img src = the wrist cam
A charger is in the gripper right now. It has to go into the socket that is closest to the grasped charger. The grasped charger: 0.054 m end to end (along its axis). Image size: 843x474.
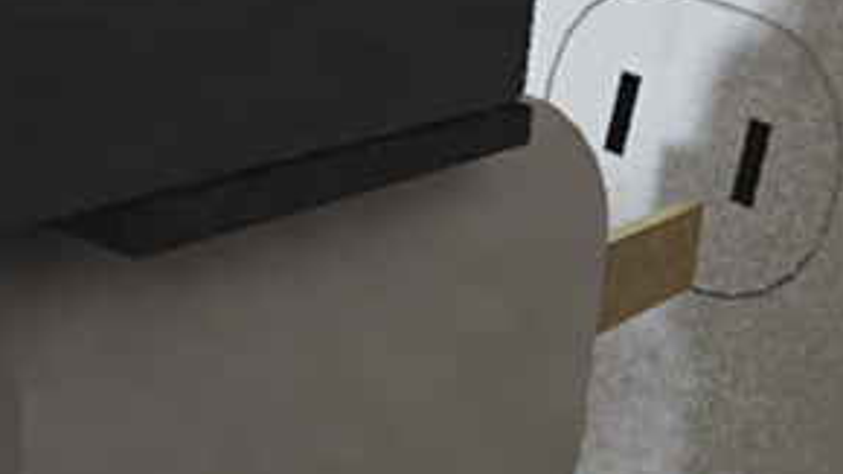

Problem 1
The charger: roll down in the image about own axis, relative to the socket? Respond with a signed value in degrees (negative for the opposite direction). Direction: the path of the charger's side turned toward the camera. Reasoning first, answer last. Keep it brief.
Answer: Across its tip, its midline runs from [616, 262] to [626, 179]
Matched to the socket, that would run from [612, 261] to [629, 181]
So it's rolled about 6° up in the image
Answer: -6
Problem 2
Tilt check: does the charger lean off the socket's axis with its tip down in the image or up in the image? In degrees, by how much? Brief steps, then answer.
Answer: Tip at [621, 221]
30 mm back along its center line: [286, 355]
If it were straight, that would be at [287, 328]
The difference has a component of 26.0 px down in the image
At about 18.38 px/mm, that's 26.0 / 18.38 = 1.4 mm
Its tail end leans asin(1.4 / 30) = 3° that way, so its tip points up in the image
Answer: up, 3 degrees
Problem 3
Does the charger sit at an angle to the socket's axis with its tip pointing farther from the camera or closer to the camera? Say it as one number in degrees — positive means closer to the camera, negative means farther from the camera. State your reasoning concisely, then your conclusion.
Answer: Tip at [621, 221]
30 mm back along its center line: [286, 355]
If it were straight, that would be at [287, 328]
The difference has a component of 6.9 px farther from the camera
At about 13.58 px/mm, that's 6.9 / 13.58 = 0.5 mm
Its tail end leans asin(0.5 / 30) = 1° that way, so its tip points closer to the camera
Answer: 1
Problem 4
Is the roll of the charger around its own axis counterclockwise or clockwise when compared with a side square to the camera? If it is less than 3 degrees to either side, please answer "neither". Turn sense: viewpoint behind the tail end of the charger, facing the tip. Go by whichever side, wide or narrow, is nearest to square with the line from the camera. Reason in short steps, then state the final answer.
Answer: Across its tip, its midline runs from [616, 262] to [626, 179]
Square to the camera, that would run from [635, 261] to [607, 181]
So it's rolled about 31° clockwise
Answer: clockwise
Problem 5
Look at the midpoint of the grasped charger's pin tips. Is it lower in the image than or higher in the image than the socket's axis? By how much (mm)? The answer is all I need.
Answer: lower, 4.8 mm
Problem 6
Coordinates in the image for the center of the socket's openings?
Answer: [685, 137]
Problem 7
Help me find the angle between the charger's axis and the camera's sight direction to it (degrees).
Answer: 39 degrees
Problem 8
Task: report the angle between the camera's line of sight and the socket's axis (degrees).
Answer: 35 degrees
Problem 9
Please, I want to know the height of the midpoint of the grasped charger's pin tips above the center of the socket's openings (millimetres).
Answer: 8.7 mm
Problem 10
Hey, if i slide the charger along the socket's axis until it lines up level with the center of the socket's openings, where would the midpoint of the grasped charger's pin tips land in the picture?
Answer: [688, 199]
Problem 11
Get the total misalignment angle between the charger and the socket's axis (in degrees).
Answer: 3 degrees
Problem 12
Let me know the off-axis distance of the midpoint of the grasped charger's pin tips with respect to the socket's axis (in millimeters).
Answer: 4.9 mm
